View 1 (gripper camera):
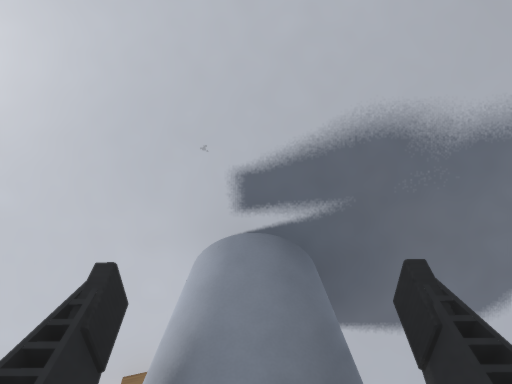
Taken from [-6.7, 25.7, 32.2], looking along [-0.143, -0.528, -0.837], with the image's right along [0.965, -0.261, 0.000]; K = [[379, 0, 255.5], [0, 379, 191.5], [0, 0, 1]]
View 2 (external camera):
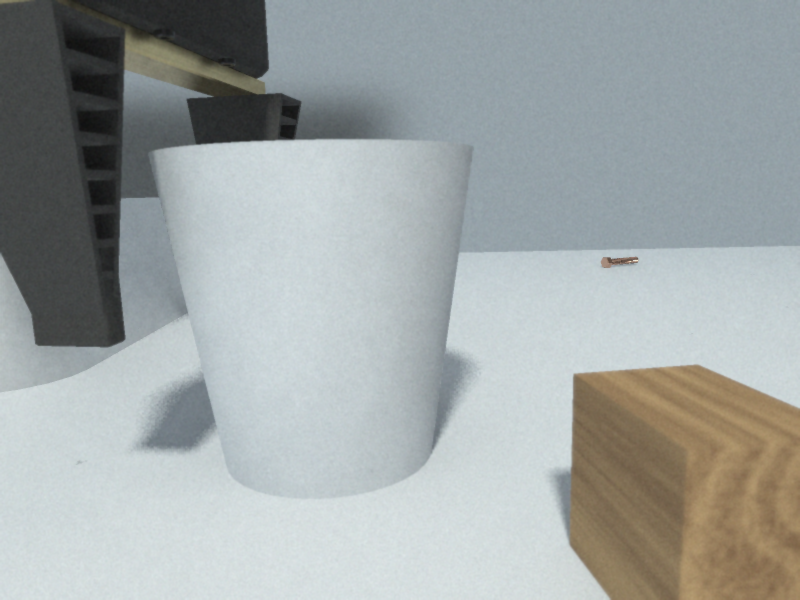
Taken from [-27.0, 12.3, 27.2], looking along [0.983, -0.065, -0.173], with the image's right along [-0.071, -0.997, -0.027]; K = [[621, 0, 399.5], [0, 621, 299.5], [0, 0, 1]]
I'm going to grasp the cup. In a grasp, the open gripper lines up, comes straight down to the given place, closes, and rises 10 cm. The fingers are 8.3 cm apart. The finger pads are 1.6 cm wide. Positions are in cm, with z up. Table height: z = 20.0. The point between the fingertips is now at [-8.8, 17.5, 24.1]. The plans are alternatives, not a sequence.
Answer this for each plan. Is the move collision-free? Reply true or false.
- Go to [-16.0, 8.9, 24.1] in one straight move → false
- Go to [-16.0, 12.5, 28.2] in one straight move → false
